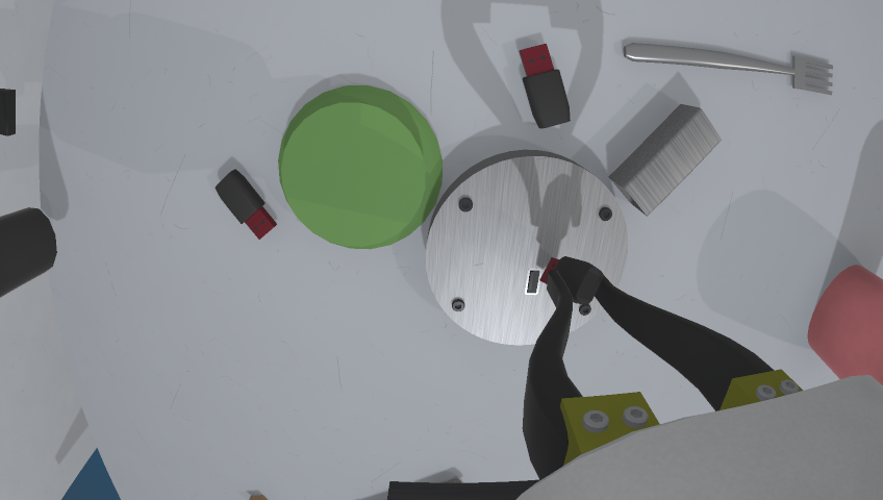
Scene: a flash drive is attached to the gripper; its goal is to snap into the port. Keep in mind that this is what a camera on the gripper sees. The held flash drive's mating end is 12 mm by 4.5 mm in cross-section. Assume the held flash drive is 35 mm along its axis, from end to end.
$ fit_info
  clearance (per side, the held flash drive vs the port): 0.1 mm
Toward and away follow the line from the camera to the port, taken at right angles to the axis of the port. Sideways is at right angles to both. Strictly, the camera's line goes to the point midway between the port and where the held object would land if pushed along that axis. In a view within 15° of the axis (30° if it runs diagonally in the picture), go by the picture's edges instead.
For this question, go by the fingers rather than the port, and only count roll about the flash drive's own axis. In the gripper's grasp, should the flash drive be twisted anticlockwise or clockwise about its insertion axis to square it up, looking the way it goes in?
Anticlockwise

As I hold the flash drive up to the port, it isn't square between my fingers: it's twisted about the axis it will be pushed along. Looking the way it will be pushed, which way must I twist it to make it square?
Counterclockwise

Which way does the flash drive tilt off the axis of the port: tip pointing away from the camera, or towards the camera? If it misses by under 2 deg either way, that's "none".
away

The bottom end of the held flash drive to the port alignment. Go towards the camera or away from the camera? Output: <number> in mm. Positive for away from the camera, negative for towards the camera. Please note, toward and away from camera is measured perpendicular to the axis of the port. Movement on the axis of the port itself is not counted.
4.3

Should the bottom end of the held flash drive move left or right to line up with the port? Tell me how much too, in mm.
8.7 mm left

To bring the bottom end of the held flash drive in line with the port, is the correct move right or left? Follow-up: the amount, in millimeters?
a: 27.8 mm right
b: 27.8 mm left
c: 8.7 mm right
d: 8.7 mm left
d

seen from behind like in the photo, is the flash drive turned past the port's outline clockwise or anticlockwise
clockwise

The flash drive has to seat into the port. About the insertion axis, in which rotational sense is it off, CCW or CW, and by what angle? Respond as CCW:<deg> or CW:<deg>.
CW:28.0
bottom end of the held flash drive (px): (549, 270)
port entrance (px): (533, 281)
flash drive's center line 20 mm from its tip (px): (570, 278)
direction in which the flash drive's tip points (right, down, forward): [-0.21, -0.12, 0.97]
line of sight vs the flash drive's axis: 28.6 deg
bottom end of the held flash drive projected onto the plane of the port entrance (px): (547, 267)
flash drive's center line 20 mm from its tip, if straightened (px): (559, 292)
